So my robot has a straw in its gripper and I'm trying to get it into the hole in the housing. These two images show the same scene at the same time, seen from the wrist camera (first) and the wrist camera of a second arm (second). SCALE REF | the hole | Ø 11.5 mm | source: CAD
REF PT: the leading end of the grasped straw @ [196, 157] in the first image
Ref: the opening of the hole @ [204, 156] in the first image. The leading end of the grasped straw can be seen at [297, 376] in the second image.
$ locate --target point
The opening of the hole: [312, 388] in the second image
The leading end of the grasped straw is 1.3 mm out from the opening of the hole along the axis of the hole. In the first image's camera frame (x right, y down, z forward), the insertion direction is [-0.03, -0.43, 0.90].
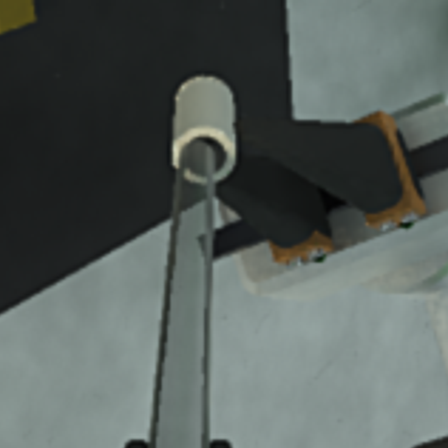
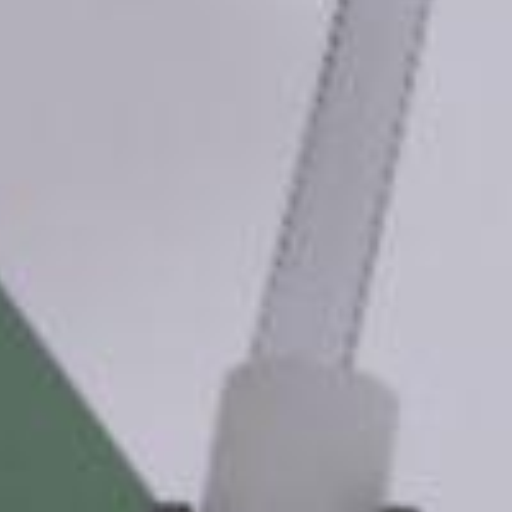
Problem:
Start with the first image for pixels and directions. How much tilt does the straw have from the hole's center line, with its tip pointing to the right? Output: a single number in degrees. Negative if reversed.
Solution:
1
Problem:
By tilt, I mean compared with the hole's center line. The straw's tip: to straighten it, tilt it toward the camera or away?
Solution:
Toward, by 8°.
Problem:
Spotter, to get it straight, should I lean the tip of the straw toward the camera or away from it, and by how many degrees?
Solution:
Toward the camera, 8°
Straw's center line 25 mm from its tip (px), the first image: [194, 192]
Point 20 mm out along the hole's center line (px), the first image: [203, 193]
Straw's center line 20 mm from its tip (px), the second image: [340, 190]
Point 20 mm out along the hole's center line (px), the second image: [345, 186]
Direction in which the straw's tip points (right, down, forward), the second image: [-0.19, 0.79, -0.59]
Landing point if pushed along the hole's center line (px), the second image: [294, 390]
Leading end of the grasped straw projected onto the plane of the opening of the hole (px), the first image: [196, 155]
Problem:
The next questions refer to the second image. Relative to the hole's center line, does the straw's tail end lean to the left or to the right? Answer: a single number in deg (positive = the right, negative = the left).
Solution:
3
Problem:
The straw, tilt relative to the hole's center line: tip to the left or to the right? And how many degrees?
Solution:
3° left
